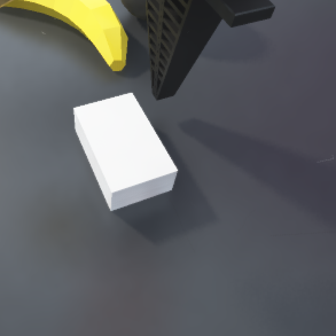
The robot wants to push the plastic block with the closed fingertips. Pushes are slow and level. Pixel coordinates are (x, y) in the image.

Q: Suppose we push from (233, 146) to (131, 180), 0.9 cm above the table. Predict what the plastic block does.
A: It slides, and turns clockwise by about 35° (seen from above).

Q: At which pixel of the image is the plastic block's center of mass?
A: (121, 148)

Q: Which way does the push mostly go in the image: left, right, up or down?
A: left
